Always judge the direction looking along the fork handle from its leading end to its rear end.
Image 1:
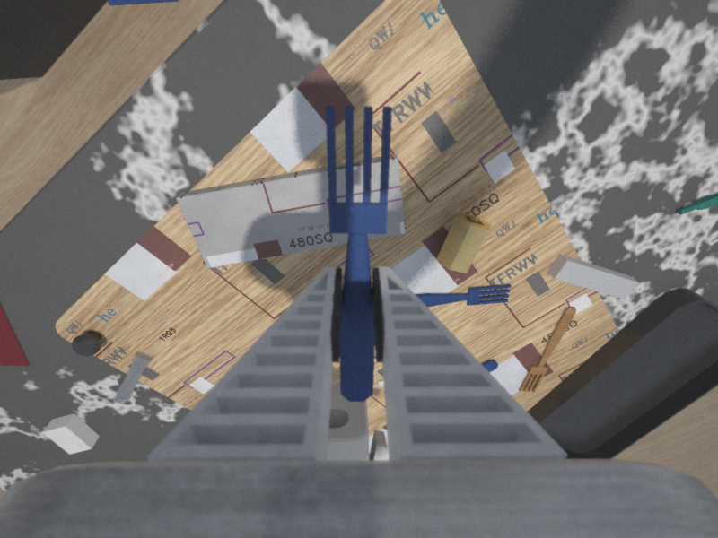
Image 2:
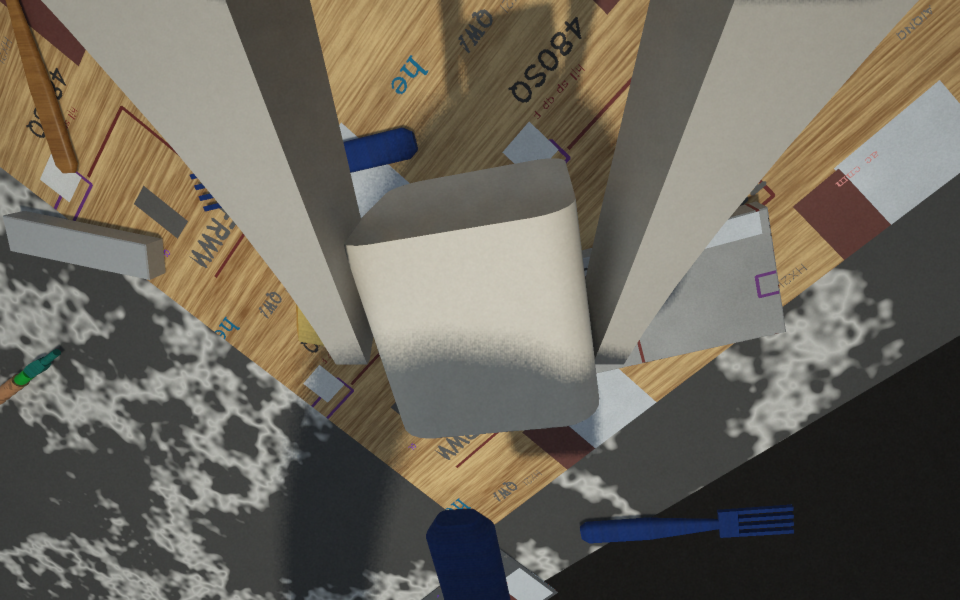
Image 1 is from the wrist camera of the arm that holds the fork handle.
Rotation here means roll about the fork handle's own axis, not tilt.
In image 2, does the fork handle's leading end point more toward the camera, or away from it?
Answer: Toward
